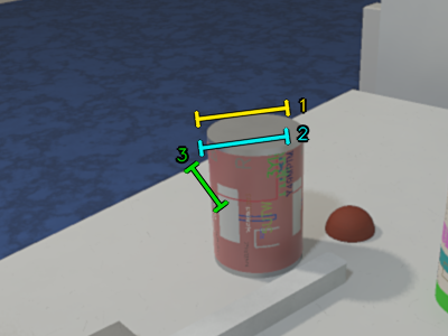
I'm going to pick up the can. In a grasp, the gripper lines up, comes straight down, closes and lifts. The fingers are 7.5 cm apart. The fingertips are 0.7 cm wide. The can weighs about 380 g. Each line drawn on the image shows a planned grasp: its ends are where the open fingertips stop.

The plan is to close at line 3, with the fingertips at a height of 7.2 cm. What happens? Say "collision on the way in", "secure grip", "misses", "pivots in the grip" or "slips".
slips
